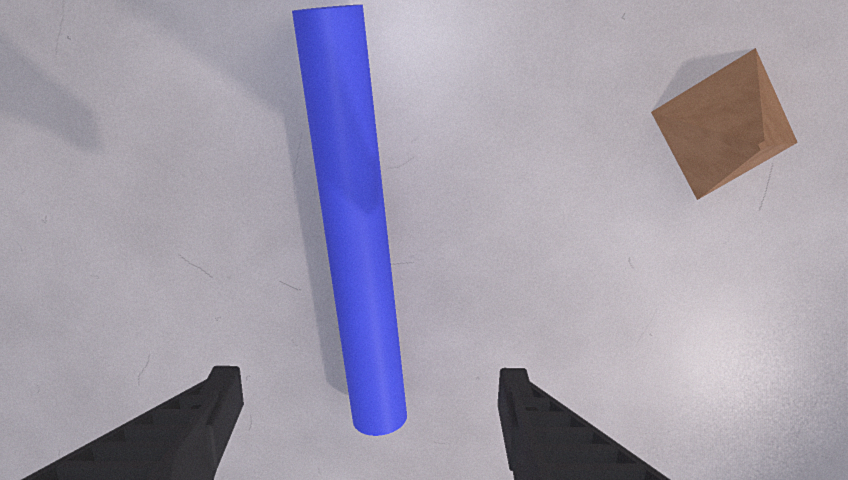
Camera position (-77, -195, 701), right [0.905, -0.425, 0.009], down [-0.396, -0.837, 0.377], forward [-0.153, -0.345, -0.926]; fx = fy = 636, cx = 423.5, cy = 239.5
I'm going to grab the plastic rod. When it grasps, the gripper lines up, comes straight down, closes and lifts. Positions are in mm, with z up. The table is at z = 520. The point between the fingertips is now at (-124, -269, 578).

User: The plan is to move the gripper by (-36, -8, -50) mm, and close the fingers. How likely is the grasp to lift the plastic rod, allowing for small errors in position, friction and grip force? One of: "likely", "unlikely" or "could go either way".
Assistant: unlikely
